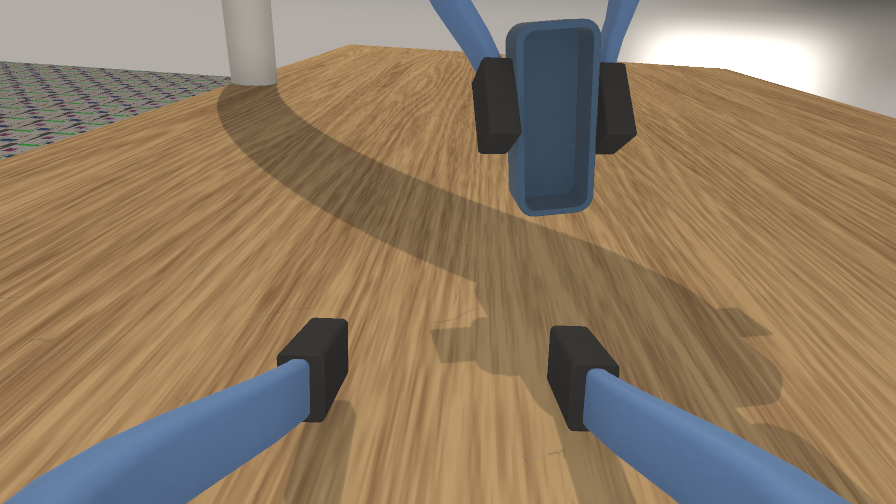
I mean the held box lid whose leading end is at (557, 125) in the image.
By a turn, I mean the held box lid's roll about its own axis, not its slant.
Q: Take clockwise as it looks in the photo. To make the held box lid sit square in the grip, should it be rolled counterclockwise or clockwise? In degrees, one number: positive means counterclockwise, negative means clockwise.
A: -7
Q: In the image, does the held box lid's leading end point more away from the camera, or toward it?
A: Toward
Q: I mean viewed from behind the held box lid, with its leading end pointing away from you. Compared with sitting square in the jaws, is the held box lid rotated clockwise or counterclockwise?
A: Clockwise
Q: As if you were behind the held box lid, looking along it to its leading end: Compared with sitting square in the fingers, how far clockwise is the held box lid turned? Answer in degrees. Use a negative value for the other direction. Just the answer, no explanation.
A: 7
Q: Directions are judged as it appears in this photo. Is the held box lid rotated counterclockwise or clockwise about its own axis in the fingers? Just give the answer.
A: Counterclockwise
